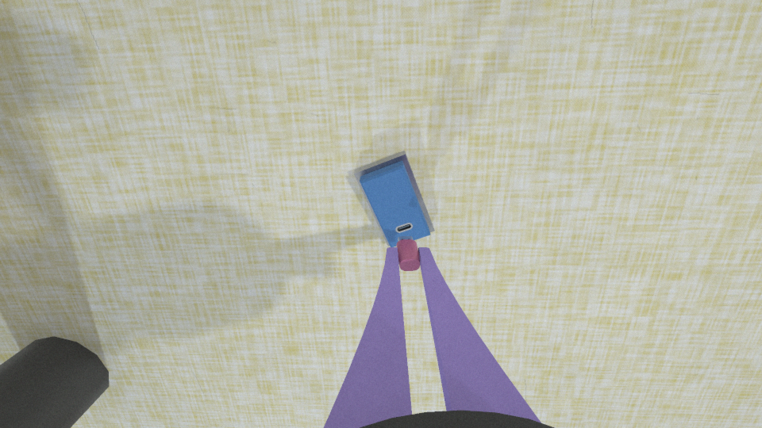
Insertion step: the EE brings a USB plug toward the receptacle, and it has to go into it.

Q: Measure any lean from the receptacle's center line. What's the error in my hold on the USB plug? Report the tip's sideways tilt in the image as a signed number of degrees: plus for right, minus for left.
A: -2°
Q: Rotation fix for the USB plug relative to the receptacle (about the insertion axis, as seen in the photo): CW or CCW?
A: CCW
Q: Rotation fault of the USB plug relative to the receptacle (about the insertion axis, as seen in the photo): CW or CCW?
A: CW
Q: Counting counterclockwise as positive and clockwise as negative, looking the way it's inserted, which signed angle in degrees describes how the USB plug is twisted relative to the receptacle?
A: -22°
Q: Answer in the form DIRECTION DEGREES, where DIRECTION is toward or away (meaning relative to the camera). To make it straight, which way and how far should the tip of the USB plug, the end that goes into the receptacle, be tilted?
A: away 3
